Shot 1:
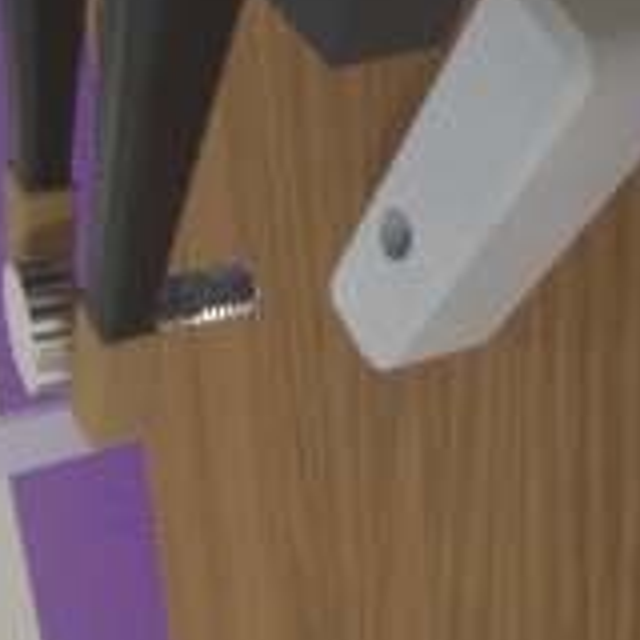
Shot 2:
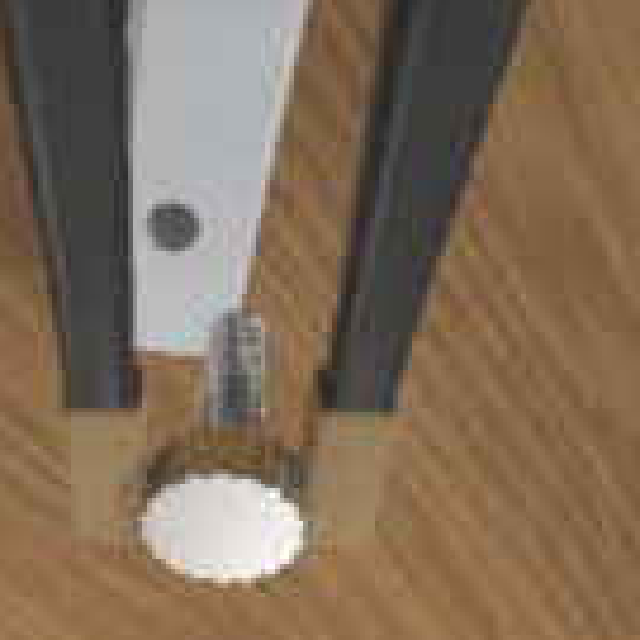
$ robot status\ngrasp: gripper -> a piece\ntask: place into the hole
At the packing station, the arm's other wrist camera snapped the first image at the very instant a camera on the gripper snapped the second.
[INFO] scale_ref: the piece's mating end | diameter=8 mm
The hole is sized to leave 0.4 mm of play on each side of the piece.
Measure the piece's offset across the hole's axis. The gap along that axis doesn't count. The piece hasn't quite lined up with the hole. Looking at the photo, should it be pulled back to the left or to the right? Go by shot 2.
It should be pulled back to the left.
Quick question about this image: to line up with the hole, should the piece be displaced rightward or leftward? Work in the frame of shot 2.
It should be displaced leftward.
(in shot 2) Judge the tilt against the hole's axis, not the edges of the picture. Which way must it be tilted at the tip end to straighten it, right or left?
left
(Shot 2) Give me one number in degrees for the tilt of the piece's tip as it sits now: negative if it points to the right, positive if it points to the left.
-4°
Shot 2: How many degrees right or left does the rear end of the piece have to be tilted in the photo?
4° right.
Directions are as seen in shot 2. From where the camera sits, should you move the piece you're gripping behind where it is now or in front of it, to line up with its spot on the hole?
Behind
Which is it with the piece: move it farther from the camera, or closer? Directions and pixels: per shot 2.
Move it farther from the camera, 7.3 mm.
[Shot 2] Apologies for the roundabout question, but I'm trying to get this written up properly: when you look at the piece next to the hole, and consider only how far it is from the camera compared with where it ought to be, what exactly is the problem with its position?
It's too close to the camera
